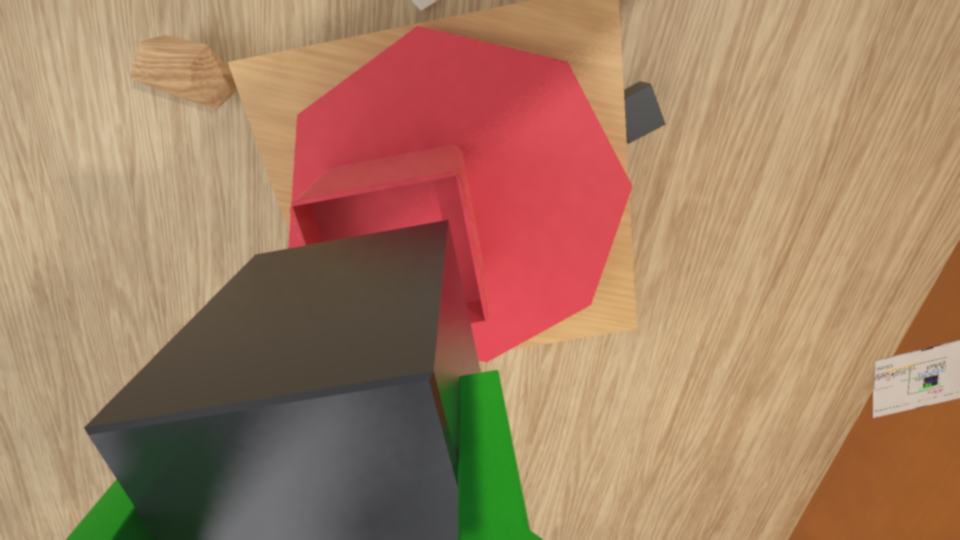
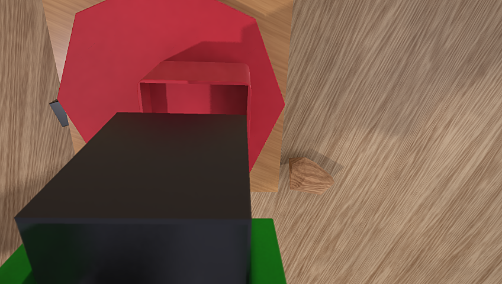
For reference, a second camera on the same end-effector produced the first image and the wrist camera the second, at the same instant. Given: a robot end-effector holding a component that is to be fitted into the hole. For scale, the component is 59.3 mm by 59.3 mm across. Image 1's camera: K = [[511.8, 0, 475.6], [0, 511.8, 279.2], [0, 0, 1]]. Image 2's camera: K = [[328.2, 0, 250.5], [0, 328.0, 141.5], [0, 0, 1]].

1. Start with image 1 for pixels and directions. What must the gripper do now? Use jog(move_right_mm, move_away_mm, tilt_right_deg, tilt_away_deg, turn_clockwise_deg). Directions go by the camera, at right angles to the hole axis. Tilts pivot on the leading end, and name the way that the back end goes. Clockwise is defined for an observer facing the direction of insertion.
jog(0.3, -0.1, 0, 0, 0)
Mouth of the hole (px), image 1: (394, 266)
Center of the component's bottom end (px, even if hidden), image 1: (377, 320)
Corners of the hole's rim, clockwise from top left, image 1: (292, 206), (456, 175), (485, 320), (340, 345)
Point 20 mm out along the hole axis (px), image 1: (387, 288)
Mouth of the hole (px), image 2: (196, 133)
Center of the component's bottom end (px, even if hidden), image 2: (185, 168)
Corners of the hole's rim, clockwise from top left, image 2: (139, 82), (248, 85), (245, 177), (150, 176)
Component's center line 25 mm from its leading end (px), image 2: (177, 196)
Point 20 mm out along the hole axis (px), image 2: (191, 147)
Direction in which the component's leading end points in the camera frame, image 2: [-0.03, -0.43, 0.90]
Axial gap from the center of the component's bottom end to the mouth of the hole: 43.6 mm
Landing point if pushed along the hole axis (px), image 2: (196, 133)
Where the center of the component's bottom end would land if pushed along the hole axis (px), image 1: (393, 266)

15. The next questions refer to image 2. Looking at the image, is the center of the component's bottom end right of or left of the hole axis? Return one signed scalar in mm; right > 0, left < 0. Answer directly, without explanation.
0.3
